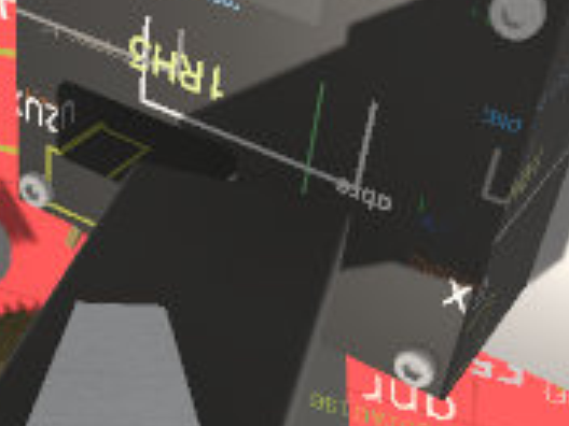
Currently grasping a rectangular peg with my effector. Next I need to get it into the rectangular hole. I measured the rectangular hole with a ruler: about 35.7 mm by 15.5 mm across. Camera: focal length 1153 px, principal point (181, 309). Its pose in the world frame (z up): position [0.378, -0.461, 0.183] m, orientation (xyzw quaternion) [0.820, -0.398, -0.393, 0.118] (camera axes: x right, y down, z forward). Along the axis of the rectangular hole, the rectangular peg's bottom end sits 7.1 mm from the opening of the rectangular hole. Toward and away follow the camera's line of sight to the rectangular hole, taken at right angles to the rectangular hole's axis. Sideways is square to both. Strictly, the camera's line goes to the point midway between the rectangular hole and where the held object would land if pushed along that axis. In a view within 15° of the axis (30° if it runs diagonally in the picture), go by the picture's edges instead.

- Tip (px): (235, 222)
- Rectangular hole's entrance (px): (142, 154)
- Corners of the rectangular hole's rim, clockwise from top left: (57, 76), (239, 152), (229, 233), (56, 155)
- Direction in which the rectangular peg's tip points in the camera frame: [0.28, -0.58, 0.77]
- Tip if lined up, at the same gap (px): (117, 172)
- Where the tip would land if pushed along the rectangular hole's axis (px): (258, 201)
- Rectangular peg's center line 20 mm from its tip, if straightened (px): (161, 286)

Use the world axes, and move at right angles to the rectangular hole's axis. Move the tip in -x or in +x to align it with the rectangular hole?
-x

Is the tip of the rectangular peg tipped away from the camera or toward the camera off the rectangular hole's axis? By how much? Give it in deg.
12 deg away

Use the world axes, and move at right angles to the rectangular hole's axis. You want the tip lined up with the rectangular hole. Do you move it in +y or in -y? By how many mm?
20.6 mm +y

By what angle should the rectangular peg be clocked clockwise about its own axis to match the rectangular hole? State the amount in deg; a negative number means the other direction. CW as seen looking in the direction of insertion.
1

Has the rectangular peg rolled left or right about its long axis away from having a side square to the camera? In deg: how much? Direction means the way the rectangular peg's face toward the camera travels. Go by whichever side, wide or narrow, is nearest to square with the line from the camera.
14 deg left

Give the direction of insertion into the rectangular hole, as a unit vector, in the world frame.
[0.00, 0.00, -1.00]

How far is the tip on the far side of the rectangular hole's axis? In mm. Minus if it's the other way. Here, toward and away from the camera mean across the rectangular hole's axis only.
-13.7

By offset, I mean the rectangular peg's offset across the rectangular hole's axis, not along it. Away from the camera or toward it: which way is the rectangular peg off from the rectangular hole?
toward

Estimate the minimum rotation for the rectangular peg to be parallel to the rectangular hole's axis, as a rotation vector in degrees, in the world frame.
[-15, -8, 0]

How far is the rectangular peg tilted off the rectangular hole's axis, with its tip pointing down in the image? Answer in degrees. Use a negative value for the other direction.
-12
